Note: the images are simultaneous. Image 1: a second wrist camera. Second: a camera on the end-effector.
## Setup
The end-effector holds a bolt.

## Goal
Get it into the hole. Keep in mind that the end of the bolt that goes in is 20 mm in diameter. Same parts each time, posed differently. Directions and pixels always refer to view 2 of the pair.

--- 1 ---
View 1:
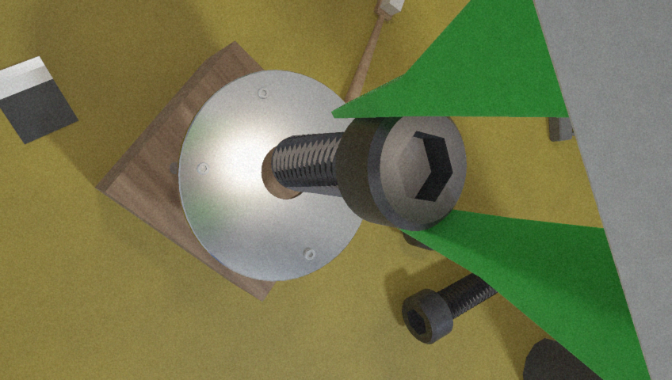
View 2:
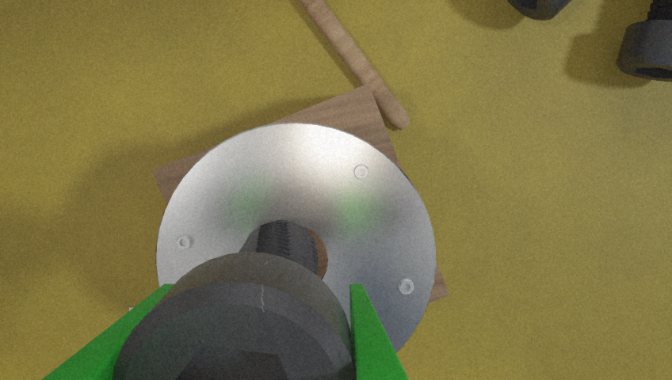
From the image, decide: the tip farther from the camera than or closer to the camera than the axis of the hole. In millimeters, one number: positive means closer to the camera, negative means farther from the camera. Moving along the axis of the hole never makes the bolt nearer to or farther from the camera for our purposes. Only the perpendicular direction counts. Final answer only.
1.7
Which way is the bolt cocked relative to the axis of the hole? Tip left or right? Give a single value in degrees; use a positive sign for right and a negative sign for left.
-1
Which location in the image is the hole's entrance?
(290, 260)
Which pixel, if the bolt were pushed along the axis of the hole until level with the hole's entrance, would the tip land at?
(282, 251)

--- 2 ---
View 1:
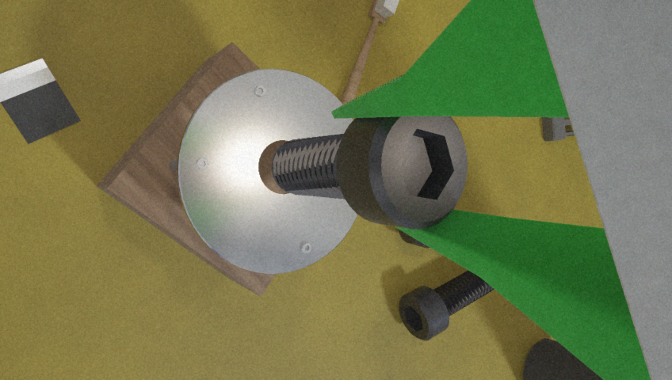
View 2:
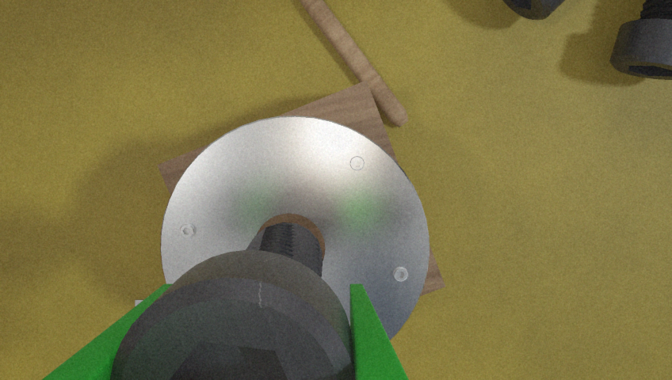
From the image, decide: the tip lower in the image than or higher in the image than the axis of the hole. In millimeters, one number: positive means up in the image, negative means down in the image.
-0.1
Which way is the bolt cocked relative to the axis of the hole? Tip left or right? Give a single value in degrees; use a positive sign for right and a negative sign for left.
0
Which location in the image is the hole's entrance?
(289, 248)
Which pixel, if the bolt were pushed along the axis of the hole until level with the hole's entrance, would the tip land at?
(289, 248)
